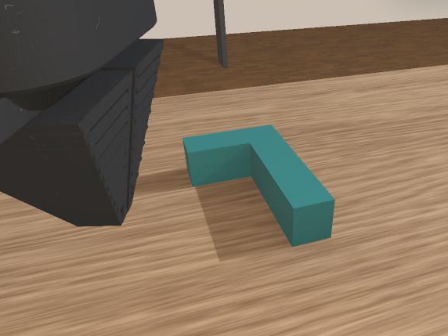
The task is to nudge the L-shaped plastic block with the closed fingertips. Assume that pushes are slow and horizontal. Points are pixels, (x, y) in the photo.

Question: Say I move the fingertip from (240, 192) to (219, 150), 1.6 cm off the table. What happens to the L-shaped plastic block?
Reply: It slides, and turns clockwise by about 20° (seen from above).

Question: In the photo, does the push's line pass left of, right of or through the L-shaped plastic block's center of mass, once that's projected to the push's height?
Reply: Left of it

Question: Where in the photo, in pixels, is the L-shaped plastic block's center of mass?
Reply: (260, 170)

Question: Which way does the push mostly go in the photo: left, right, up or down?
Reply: up
